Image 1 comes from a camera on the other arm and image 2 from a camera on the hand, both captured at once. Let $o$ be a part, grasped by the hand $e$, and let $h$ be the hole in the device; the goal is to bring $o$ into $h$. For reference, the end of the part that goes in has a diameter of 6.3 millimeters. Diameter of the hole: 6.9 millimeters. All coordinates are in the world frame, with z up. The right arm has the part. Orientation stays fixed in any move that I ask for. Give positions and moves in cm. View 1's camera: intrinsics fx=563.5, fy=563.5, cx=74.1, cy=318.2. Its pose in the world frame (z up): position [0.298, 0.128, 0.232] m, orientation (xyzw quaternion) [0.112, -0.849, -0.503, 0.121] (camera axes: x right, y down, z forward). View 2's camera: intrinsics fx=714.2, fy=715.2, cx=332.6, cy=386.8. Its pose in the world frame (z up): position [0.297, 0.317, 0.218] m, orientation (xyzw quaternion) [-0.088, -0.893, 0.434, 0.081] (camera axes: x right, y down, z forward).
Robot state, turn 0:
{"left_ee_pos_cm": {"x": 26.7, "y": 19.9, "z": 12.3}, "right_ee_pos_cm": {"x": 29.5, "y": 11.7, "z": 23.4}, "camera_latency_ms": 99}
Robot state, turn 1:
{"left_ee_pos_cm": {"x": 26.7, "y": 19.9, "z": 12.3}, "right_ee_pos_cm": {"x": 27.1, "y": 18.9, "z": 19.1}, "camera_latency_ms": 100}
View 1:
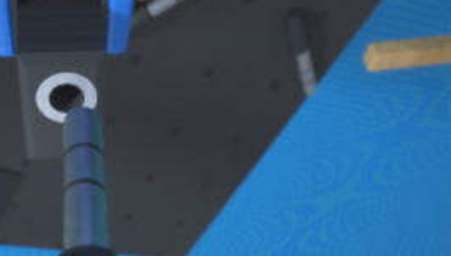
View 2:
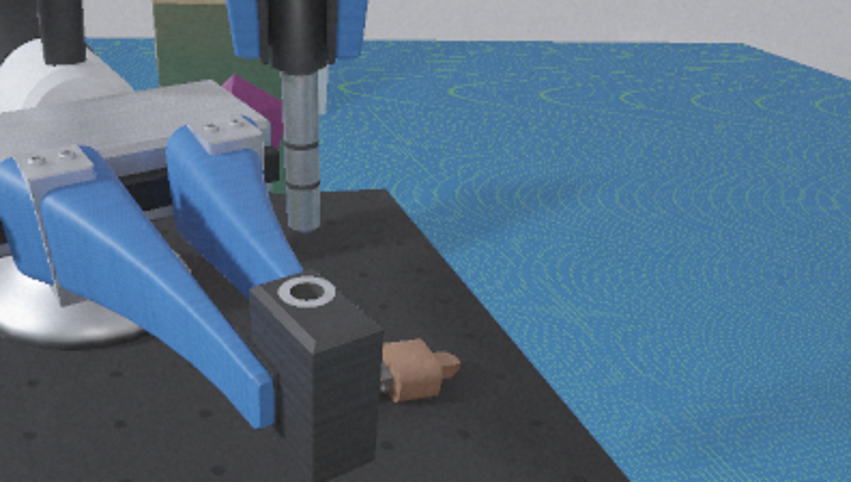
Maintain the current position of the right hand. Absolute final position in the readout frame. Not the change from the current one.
{"x": 27.1, "y": 18.9, "z": 19.1}
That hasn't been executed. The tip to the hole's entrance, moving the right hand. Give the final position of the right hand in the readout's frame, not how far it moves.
{"x": 27.1, "y": 19.5, "z": 18.0}
